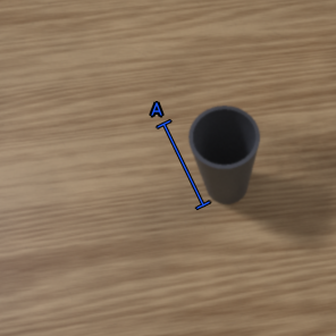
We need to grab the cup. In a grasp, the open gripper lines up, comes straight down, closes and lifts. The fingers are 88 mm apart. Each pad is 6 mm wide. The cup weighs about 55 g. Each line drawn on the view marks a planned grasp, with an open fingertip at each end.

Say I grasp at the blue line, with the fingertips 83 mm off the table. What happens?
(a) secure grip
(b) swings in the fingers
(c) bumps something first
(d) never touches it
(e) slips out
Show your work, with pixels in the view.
Open fingertips: (163, 124) and (203, 205)
Way in: clear.
Between the pads: nothing. They close 7 mm to the side of it.
Answer: d
